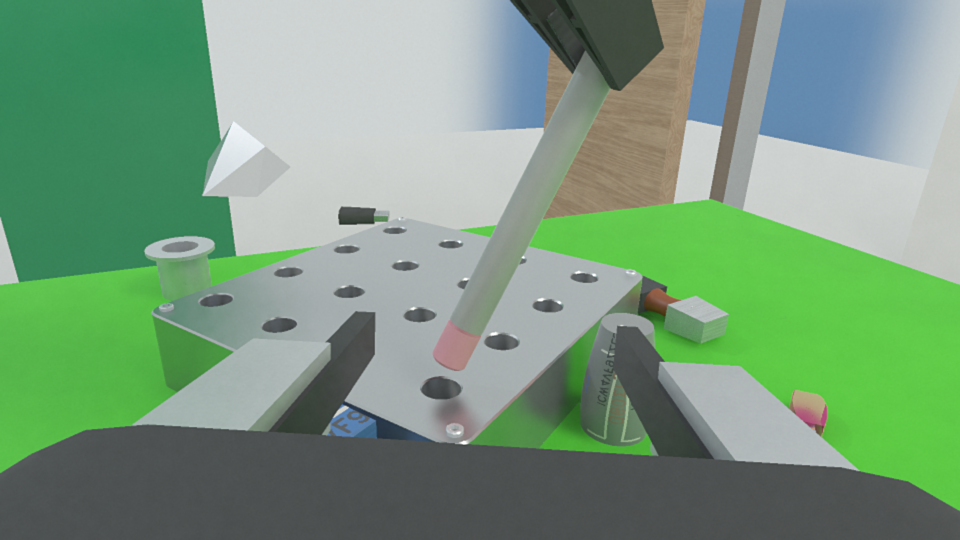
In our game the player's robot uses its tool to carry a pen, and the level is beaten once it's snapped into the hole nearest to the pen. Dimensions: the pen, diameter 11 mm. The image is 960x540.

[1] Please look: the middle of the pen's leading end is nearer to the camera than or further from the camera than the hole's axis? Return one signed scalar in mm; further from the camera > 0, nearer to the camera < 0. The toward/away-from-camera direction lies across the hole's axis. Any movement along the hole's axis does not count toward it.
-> +1.2
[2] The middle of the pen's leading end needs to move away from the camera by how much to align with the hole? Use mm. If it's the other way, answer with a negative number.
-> -1.2
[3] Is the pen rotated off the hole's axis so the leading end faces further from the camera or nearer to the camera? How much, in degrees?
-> Nearer, 9°
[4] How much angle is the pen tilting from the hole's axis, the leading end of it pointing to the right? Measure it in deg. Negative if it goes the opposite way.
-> -25
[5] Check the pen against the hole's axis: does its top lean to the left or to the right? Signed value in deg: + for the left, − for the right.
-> -25
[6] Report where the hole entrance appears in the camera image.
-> (441, 387)
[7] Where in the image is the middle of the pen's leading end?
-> (447, 362)
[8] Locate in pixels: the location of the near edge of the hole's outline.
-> (441, 398)
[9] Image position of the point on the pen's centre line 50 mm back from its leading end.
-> (522, 215)
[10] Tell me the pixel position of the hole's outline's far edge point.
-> (441, 376)
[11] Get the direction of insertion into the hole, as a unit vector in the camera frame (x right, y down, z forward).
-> [-0.03, 0.92, 0.39]
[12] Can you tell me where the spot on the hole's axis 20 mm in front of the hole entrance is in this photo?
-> (441, 329)
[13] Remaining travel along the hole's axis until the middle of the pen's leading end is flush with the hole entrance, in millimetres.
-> 8.0 mm
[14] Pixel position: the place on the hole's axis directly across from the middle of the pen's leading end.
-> (441, 364)
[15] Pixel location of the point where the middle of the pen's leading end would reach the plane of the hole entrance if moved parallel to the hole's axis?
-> (446, 385)
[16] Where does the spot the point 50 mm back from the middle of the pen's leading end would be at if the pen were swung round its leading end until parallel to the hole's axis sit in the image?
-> (448, 203)
